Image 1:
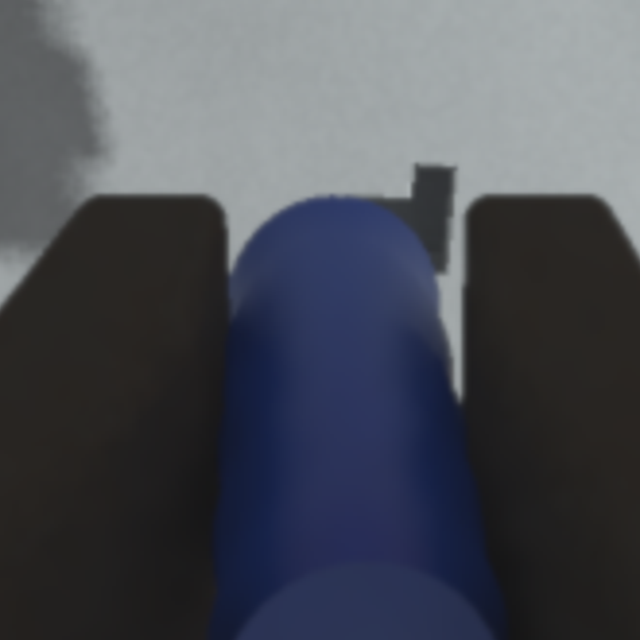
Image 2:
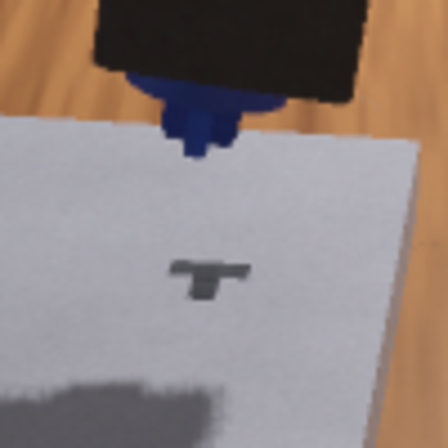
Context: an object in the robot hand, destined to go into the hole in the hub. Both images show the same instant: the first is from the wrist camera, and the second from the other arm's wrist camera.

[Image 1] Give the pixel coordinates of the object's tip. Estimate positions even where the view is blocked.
[329, 272]
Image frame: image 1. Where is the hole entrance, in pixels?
[395, 216]
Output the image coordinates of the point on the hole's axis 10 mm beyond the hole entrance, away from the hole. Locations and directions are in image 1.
[395, 254]
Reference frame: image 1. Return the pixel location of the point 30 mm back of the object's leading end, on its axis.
[350, 549]
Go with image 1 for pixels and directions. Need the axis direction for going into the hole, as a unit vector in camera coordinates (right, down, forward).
[-0.01, -0.11, 0.99]
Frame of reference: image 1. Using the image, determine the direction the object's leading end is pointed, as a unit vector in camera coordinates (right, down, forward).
[-0.08, -0.27, 0.96]
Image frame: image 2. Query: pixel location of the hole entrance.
[205, 280]
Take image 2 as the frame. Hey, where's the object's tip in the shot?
[196, 146]
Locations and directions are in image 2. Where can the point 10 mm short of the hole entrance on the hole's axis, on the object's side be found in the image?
[205, 186]
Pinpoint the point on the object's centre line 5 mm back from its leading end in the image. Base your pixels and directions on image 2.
[204, 95]
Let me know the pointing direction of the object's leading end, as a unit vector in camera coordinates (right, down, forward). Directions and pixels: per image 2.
[-0.19, 0.91, 0.38]
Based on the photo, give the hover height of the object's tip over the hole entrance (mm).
15.9 mm
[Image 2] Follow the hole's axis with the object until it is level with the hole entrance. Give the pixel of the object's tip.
[197, 300]
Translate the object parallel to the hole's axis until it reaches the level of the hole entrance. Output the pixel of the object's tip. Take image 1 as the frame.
[337, 209]
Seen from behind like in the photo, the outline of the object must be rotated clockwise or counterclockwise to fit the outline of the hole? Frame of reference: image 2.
clockwise
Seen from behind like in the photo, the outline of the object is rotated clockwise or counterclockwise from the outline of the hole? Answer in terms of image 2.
counterclockwise
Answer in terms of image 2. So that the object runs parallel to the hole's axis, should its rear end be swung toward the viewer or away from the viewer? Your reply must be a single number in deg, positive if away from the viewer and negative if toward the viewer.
-3
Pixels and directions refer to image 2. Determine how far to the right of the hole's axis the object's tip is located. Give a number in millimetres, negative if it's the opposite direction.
-0.8
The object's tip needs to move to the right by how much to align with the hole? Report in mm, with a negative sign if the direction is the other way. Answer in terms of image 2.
0.8
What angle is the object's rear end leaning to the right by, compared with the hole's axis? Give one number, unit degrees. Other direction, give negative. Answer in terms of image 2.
9
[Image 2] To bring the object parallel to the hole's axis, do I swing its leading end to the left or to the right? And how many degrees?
right, 9 deg
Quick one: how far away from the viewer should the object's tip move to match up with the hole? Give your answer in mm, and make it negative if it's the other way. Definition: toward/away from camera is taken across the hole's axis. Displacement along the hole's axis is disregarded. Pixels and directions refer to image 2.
4.0
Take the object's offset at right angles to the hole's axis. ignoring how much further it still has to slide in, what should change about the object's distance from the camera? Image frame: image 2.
make it farther
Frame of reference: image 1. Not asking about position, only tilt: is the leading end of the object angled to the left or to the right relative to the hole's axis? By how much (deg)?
left, 4 deg
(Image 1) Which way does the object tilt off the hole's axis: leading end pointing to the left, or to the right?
left
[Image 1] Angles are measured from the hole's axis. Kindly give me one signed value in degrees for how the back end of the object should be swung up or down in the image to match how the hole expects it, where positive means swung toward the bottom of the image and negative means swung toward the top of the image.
-9°
